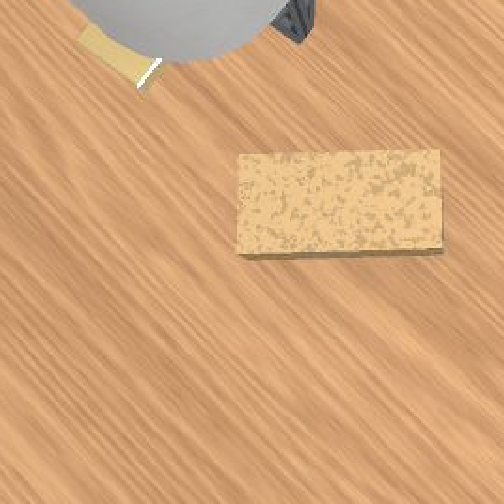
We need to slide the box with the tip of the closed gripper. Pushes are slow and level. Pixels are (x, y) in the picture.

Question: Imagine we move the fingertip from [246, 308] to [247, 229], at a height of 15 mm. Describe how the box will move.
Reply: It slides, and turns clockwise by about 15° (seen from above).
